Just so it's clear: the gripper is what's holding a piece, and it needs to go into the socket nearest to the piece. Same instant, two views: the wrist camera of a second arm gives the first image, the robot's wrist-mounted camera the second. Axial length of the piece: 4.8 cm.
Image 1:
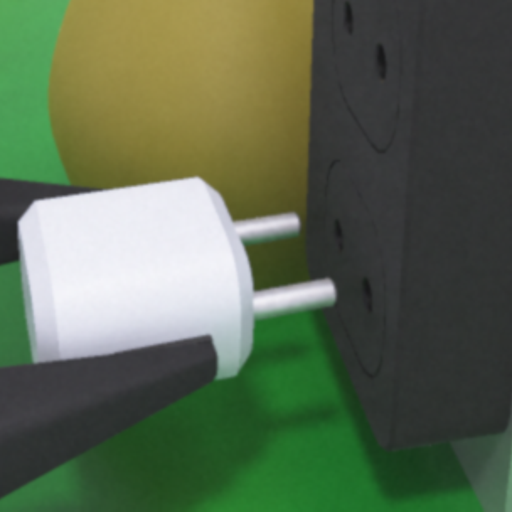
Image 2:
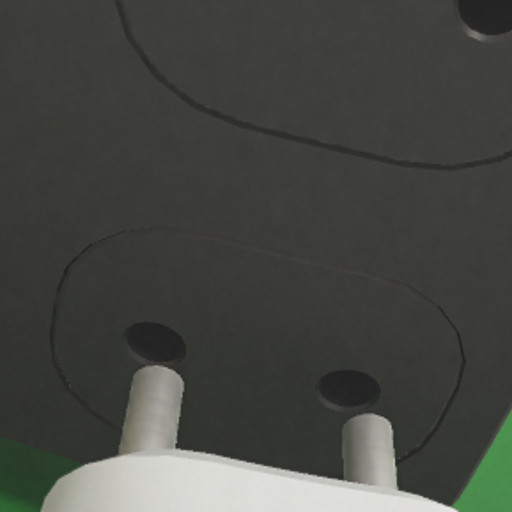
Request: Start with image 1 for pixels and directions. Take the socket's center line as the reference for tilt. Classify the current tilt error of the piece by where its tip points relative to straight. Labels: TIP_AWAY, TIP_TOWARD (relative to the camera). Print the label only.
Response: TIP_AWAY
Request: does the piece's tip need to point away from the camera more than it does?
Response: no
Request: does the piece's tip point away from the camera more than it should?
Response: yes
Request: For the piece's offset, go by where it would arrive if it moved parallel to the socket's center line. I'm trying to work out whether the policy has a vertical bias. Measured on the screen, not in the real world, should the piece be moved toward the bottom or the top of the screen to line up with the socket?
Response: Bottom
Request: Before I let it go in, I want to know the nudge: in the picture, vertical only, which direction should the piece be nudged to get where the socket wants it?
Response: Down
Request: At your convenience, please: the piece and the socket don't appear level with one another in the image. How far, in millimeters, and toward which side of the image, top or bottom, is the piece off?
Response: Toward the top, 2.1 mm
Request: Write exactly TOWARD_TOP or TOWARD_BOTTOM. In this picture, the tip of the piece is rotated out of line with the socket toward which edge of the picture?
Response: TOWARD_TOP
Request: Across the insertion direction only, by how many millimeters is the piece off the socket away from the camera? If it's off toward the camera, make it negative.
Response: -3.2 mm
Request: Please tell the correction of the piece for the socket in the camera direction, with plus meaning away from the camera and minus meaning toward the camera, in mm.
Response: +3.2 mm
